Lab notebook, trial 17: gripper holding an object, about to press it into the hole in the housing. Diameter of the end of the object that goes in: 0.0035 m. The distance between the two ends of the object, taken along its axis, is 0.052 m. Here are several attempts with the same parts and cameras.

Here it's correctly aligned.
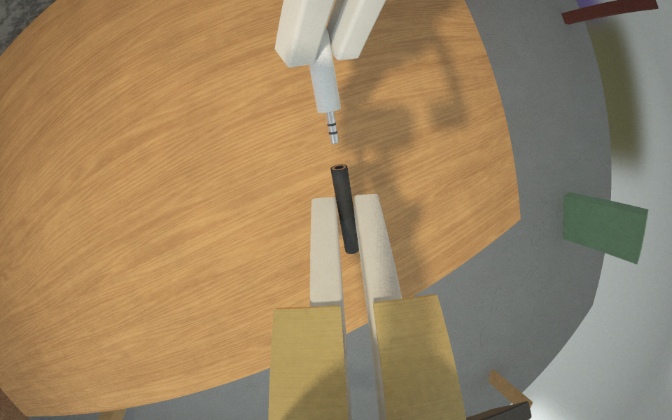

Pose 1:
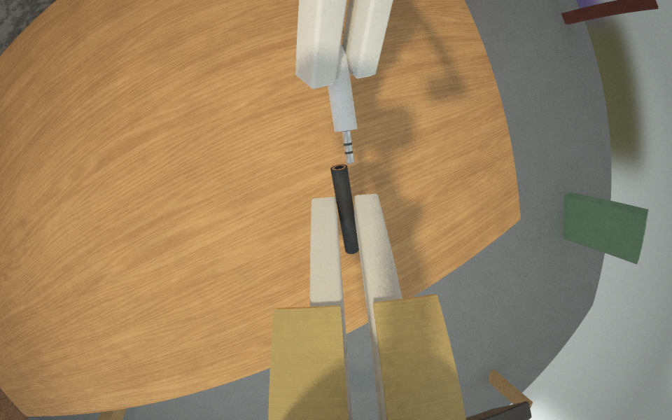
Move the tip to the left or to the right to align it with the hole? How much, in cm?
0.51 cm left
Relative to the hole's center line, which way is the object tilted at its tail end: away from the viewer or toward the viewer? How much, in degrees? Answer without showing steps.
11° away
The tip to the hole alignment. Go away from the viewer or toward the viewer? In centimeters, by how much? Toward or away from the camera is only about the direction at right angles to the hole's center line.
0.18 cm away
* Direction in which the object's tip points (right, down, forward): [0.14, 0.93, 0.33]

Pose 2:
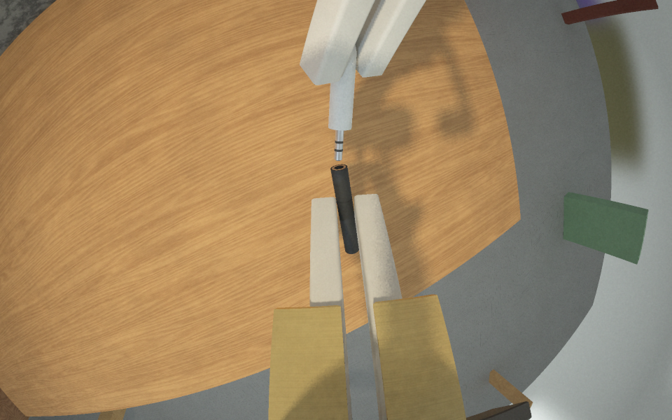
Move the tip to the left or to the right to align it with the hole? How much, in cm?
0.02 cm left
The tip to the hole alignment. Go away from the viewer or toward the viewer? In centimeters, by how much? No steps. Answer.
0.00 cm
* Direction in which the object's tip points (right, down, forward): [-0.05, 0.86, 0.50]

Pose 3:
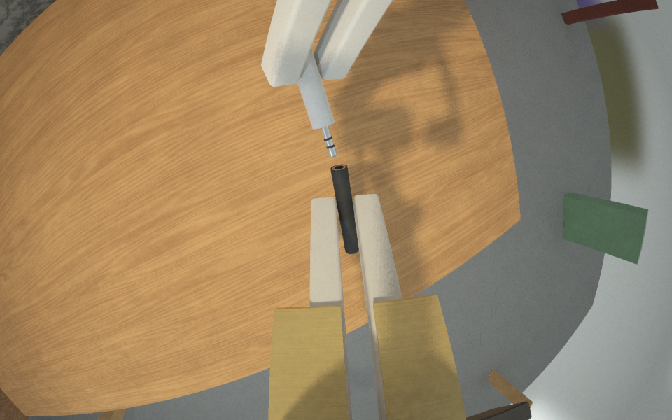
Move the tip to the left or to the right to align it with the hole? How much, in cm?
0.14 cm right
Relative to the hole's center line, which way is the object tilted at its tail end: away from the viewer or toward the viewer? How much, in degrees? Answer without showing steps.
2° away
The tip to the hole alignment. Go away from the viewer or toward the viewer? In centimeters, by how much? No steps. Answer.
0.07 cm toward
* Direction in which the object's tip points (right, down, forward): [0.28, 0.84, 0.46]

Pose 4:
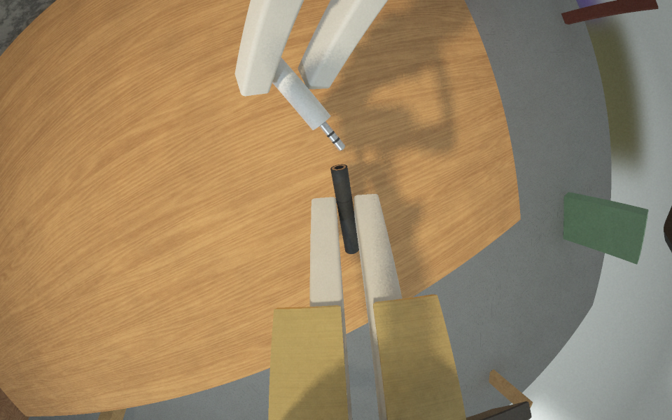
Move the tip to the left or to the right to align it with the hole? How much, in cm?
0.28 cm left
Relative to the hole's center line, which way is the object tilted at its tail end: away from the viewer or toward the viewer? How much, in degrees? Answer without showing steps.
3° away
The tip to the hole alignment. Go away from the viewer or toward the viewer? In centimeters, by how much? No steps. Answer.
0.01 cm toward
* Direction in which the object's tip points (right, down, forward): [0.61, 0.70, 0.37]

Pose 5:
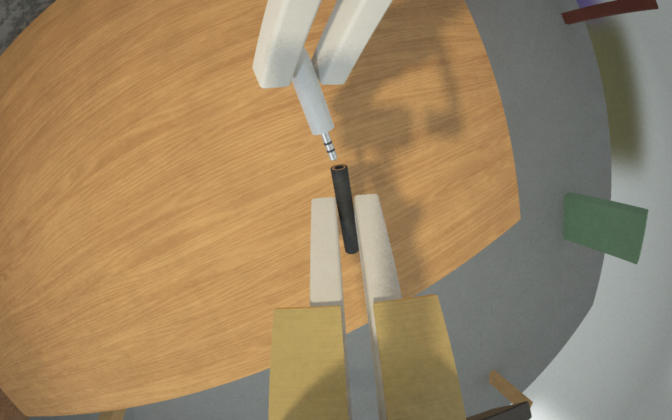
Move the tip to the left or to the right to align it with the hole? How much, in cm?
0.15 cm right
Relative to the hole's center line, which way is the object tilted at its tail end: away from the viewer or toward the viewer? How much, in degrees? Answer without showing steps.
6° toward
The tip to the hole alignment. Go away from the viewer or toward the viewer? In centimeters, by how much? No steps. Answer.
0.05 cm toward
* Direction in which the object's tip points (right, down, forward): [0.30, 0.76, 0.57]

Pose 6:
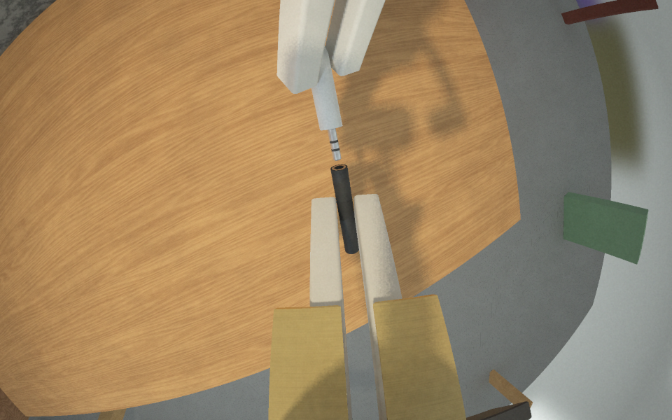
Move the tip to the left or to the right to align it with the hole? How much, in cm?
0.00 cm
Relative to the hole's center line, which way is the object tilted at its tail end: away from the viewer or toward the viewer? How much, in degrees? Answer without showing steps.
6° away
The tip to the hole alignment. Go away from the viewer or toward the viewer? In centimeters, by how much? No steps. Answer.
0.00 cm
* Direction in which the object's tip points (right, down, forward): [0.19, 0.89, 0.41]

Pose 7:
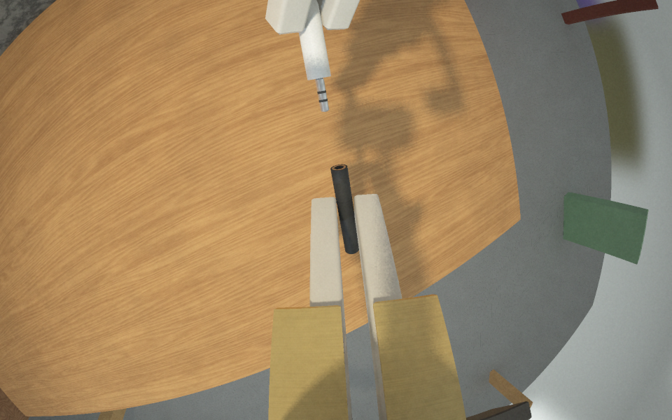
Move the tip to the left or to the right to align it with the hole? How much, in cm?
0.17 cm right
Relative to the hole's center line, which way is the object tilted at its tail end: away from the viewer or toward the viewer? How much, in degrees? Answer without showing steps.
0°
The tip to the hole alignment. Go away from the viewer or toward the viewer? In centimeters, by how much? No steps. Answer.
0.25 cm toward
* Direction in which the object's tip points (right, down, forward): [0.16, 0.85, 0.50]
